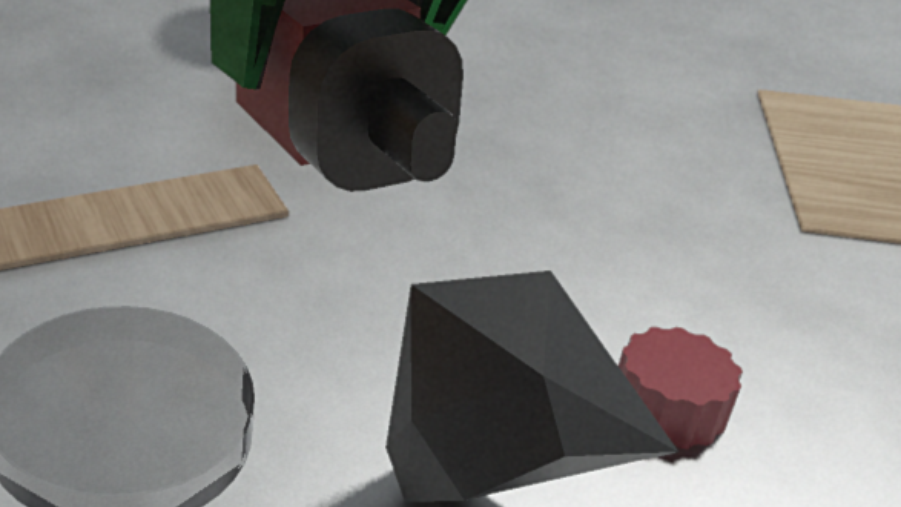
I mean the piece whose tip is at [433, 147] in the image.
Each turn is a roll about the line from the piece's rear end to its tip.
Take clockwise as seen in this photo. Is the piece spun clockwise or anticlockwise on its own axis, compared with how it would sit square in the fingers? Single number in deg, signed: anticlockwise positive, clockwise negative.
+17
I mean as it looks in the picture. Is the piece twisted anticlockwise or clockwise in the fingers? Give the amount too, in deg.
Anticlockwise, 17 degrees
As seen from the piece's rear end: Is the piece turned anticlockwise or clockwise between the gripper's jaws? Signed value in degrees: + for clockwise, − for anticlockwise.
+17
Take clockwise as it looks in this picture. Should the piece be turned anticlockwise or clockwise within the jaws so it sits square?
Clockwise
